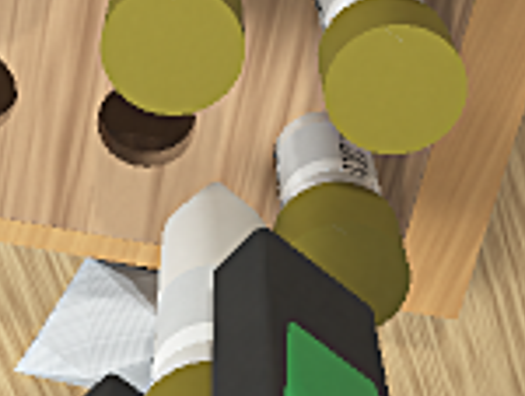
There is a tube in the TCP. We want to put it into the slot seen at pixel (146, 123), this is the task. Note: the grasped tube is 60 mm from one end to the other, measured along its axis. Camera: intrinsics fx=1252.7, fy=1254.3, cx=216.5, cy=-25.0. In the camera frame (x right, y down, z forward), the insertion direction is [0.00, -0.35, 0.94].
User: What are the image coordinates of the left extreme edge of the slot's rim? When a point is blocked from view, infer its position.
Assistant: (97, 121)
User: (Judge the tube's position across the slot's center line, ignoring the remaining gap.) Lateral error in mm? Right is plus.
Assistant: 10.9 mm
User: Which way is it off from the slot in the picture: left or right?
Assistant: Right
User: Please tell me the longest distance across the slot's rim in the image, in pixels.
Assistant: 99 px
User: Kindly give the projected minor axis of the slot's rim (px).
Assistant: 88 px
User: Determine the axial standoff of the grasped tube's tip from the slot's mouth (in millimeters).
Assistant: 11.1 mm
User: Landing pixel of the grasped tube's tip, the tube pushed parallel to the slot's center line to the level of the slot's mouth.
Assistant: (215, 156)
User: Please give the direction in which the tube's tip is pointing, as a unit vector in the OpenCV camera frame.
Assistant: [0.00, -0.35, 0.94]
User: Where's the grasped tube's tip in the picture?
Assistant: (215, 193)
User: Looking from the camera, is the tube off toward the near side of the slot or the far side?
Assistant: Far side
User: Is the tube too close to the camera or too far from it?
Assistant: Too far
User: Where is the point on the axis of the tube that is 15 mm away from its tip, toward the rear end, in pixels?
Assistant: (215, 250)
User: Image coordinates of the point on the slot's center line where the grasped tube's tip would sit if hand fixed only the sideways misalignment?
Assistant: (142, 158)
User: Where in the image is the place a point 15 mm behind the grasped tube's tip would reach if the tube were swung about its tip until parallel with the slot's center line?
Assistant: (215, 250)
